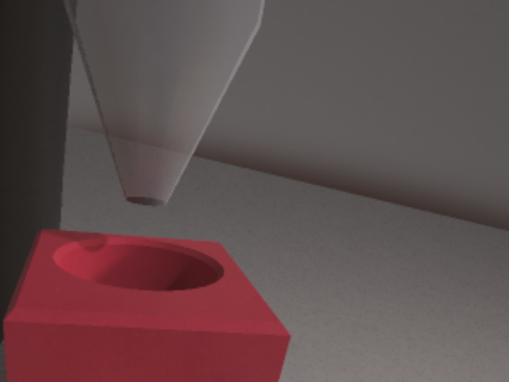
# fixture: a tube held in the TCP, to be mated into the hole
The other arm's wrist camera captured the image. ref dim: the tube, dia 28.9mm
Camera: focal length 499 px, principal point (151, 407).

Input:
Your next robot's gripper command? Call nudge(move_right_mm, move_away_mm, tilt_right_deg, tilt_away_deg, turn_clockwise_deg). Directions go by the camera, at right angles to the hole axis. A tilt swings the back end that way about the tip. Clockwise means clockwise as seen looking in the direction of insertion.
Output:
nudge(-0.2, 0.0, 0, 0, 0)
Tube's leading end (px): (145, 201)
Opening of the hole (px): (139, 260)
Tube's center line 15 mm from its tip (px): (154, 101)
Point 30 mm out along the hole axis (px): (156, 67)
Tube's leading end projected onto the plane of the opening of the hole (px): (140, 260)
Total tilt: 0.4°
